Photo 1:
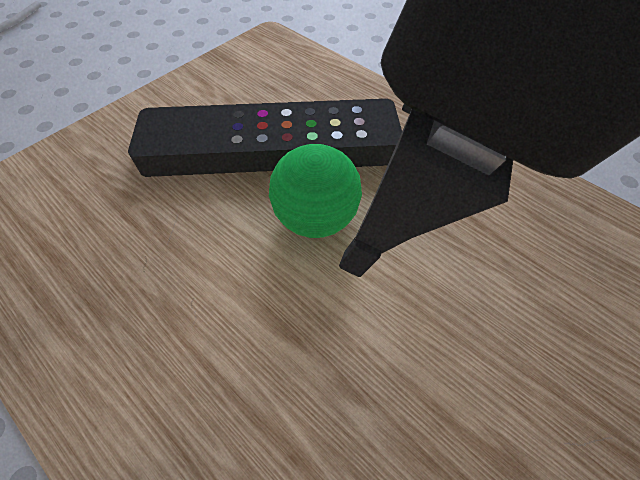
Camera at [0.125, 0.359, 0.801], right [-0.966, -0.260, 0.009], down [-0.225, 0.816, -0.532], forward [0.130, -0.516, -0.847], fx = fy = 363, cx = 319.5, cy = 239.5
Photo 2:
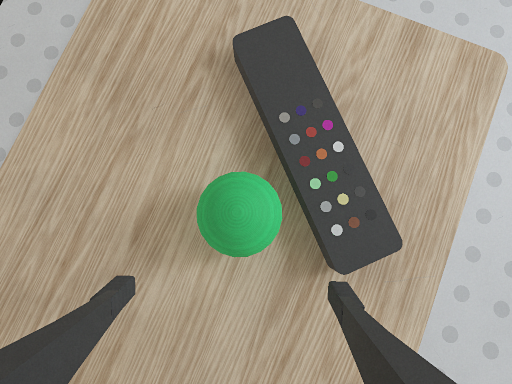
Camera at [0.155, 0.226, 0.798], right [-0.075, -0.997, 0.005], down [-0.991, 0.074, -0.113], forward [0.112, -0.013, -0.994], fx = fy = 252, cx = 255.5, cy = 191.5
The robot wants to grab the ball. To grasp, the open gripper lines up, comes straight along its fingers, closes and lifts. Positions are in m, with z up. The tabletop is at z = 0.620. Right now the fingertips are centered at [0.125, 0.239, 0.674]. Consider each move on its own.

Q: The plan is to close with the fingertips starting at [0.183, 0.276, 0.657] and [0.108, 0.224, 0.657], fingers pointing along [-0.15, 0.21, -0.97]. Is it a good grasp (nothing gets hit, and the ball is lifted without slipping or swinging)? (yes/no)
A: no

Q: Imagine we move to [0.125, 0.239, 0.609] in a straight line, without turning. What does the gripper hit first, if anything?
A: The table

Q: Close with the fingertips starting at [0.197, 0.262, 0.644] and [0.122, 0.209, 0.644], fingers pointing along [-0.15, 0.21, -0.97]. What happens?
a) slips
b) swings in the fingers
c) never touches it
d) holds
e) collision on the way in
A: d

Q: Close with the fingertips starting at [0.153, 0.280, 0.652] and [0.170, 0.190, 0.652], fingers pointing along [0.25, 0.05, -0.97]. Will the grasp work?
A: Yes.

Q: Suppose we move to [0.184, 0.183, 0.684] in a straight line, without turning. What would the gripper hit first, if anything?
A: Nothing

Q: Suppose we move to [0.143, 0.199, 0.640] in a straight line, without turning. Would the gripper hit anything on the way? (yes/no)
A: yes
